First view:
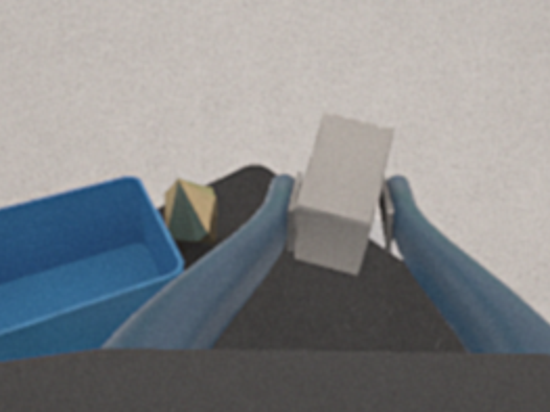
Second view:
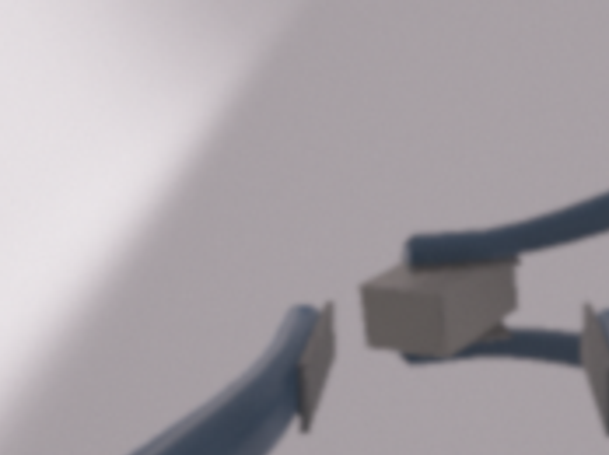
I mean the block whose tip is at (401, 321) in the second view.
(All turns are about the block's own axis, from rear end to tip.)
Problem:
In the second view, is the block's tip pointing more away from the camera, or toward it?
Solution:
toward
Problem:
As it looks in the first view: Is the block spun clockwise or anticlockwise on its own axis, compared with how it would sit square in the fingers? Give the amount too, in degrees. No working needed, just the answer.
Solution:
clockwise, 13.6°
